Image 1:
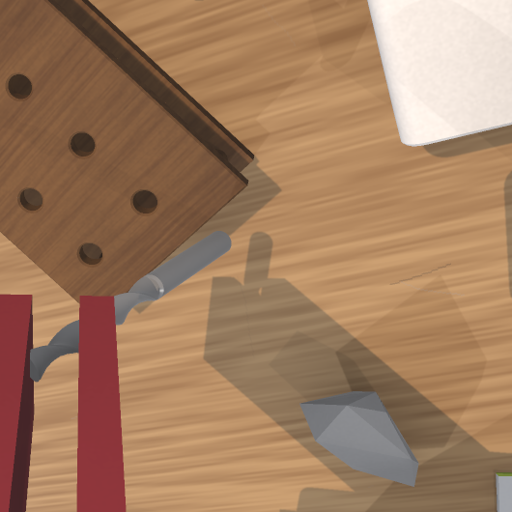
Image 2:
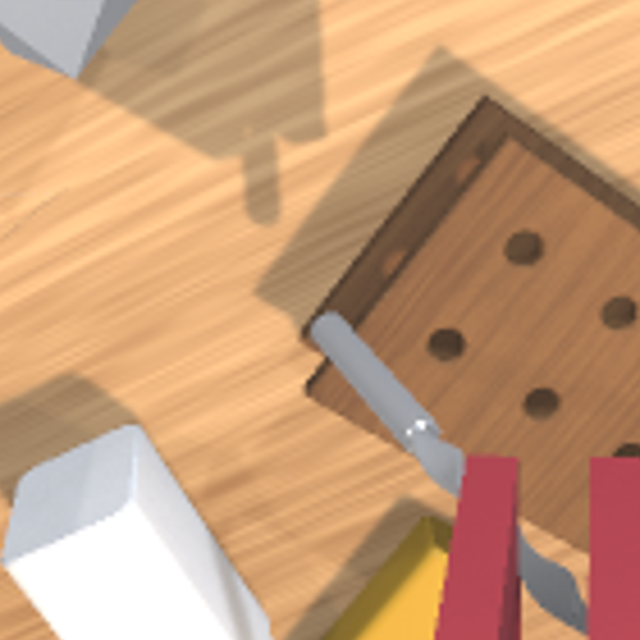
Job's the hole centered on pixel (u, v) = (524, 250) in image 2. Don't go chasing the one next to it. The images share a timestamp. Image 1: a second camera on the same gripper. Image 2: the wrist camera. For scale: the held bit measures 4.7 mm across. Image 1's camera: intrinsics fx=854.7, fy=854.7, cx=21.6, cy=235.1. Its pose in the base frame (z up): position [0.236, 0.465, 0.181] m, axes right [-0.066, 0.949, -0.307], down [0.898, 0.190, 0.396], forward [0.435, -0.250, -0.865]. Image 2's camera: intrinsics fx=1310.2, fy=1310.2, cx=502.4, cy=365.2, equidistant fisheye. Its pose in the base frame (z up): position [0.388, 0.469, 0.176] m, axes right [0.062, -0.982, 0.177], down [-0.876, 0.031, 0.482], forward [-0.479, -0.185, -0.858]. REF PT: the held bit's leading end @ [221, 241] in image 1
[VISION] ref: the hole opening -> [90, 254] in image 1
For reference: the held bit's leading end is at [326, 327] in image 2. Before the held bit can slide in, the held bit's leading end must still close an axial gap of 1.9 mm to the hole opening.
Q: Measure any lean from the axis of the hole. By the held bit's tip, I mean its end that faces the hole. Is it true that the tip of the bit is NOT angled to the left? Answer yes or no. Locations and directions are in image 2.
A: no
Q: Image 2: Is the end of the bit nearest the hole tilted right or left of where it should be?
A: left
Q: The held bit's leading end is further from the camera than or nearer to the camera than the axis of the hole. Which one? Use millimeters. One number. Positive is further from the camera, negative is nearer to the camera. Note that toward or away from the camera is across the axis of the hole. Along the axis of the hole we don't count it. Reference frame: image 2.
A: +1.7
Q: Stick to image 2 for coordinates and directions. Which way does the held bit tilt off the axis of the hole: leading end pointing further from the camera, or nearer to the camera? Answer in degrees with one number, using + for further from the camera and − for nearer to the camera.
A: -8
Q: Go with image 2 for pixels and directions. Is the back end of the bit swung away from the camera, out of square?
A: Yes
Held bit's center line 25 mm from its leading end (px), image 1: [161, 281]
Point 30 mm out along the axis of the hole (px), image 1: [51, 322]
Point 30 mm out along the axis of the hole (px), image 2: [575, 357]
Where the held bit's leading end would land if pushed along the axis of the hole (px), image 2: [325, 320]
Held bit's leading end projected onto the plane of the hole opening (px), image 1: [222, 237]
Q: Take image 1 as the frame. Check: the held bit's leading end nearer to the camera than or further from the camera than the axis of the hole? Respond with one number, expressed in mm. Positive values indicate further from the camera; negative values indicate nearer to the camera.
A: -15.5
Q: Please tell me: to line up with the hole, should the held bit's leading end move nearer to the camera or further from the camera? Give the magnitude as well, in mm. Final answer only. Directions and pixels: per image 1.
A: 15.5 mm further
